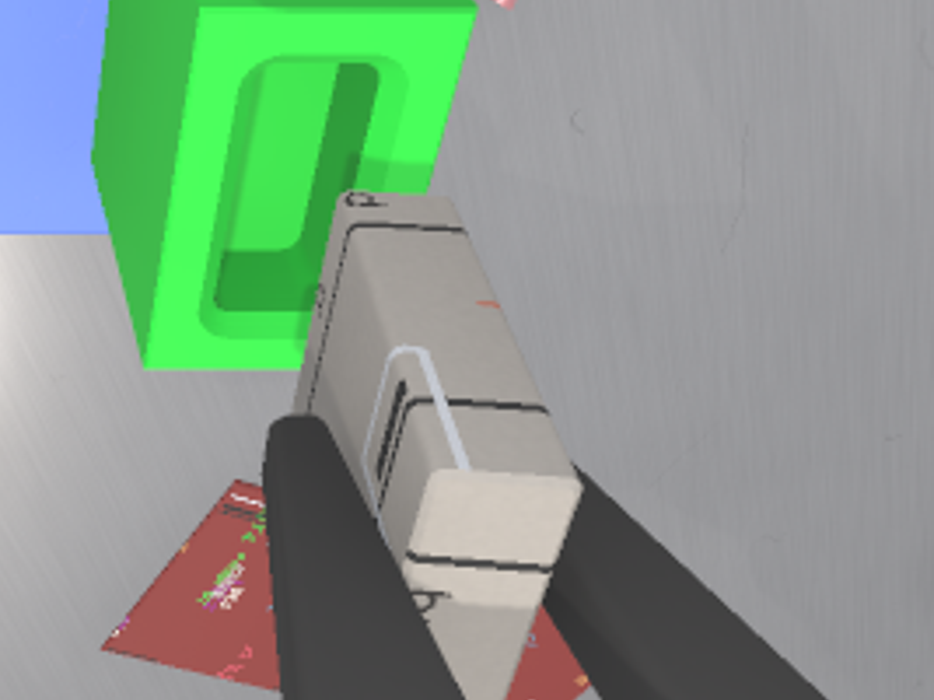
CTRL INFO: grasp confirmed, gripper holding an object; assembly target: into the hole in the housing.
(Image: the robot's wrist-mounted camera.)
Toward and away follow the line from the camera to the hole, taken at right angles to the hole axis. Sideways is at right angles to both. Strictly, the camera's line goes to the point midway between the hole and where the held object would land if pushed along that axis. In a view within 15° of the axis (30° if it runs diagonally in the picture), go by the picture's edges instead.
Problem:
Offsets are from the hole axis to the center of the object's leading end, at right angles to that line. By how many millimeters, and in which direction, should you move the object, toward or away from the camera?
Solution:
6 mm toward the camera
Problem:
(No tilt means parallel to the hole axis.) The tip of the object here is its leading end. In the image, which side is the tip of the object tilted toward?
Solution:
Right
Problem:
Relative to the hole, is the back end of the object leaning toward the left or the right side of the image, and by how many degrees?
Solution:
Toward the left side, 4.2 degrees
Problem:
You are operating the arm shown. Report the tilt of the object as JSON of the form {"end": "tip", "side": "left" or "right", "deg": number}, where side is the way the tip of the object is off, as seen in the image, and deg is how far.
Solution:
{"end": "tip", "side": "right", "deg": 4.2}
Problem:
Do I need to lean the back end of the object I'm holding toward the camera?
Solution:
No.
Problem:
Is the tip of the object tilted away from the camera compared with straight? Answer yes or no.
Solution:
yes
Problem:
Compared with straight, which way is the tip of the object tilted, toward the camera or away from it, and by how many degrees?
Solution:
Away from the camera, 5.6°
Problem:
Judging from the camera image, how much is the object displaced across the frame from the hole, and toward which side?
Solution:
1 mm toward the right
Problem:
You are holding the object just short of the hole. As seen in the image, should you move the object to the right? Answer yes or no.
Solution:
No
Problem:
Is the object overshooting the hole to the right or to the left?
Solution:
right
